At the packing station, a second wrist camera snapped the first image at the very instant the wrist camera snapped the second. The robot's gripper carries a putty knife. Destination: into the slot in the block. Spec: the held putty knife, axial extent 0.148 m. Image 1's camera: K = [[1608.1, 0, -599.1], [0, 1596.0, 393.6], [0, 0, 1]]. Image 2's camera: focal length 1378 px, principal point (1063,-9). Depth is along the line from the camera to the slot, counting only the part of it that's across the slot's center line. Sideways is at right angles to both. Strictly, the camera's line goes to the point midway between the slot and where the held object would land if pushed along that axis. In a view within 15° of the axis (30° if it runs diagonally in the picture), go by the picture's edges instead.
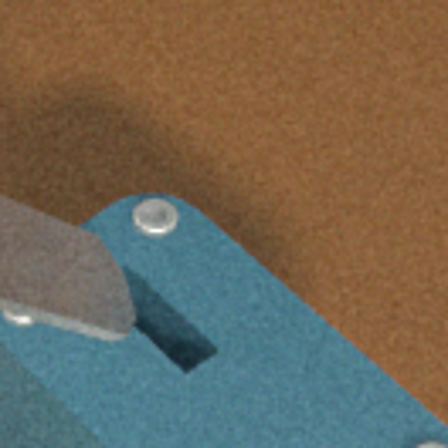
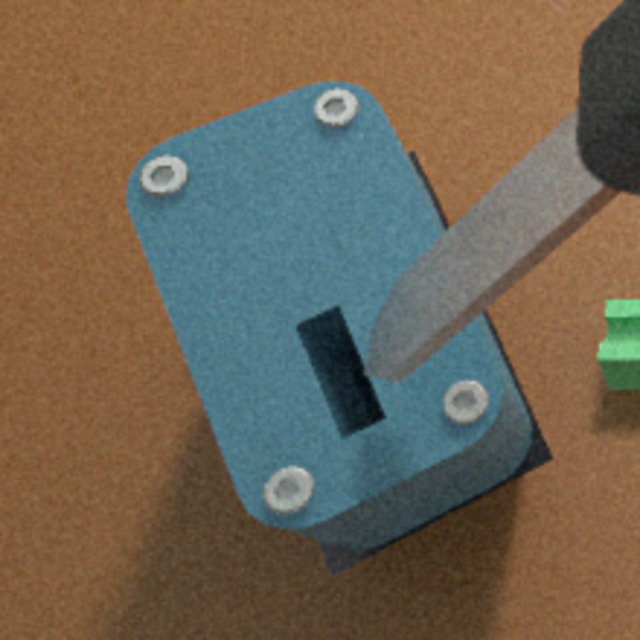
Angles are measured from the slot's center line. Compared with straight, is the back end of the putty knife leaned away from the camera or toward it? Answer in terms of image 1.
Toward the camera
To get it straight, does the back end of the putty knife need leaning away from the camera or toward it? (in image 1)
Away from the camera
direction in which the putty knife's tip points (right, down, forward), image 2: [-0.68, 0.53, 0.51]
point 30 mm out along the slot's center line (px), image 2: (286,326)
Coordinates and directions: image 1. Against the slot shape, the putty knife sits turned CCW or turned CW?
CW
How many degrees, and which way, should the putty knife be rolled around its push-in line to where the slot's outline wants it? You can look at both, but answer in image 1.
28° counterclockwise.
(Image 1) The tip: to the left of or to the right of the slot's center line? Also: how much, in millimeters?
left, 4.4 mm
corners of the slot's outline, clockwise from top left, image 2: (294,324), (338,304), (386,418), (342,440)
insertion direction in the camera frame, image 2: [-0.25, 0.41, 0.88]
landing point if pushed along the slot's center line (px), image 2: (384,366)
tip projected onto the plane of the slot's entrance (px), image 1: (115,328)
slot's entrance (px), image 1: (155,318)
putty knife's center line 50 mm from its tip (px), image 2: (563,179)
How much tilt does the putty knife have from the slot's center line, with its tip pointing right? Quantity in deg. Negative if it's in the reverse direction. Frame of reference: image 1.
19
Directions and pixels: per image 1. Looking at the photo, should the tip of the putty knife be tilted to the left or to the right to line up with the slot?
To the left.
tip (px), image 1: (125,296)
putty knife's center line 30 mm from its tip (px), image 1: (38,265)
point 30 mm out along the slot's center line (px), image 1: (200,200)
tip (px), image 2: (371,354)
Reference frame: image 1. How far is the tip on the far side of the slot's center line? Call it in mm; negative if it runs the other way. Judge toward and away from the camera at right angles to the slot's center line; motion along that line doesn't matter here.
-3.2
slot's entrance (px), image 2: (340,371)
